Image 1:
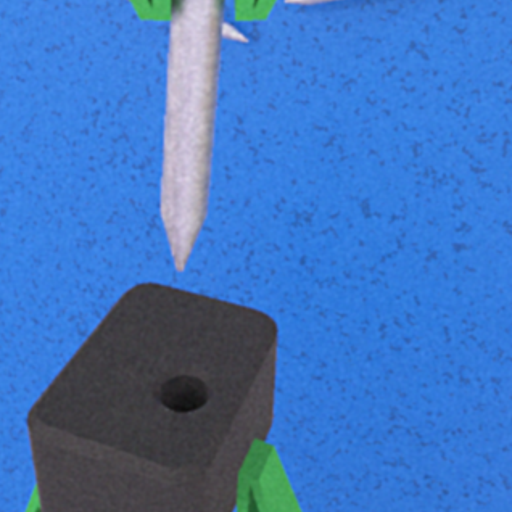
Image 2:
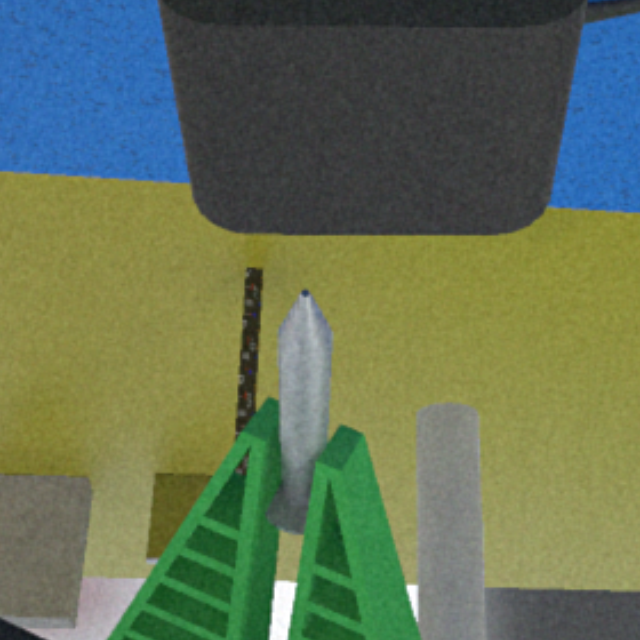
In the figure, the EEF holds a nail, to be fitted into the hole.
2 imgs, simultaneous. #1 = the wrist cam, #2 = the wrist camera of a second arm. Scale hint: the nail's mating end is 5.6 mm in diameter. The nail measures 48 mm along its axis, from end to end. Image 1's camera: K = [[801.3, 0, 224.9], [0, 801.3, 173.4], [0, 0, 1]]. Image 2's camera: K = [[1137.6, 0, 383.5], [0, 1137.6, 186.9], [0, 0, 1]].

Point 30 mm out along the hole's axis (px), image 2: (318, 317)
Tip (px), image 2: (305, 293)
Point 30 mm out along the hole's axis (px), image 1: (179, 208)
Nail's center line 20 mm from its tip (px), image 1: (190, 121)
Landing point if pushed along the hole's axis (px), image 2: (293, 127)
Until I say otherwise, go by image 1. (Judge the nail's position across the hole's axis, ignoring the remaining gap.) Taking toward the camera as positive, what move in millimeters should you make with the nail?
-2.4 mm
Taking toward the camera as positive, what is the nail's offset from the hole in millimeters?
2.4 mm
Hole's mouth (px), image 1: (183, 389)
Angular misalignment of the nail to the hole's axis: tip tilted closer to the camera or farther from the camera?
Closer
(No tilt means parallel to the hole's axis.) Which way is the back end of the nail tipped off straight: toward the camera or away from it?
The back end is tipped away from the camera.
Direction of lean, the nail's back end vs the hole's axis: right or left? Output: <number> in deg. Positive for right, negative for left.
4
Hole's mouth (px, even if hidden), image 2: (306, 107)
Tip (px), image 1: (180, 269)
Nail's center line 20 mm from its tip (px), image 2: (304, 388)
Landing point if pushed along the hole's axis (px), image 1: (183, 401)
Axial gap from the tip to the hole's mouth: 22.6 mm
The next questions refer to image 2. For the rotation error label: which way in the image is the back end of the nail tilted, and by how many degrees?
Left, 2°
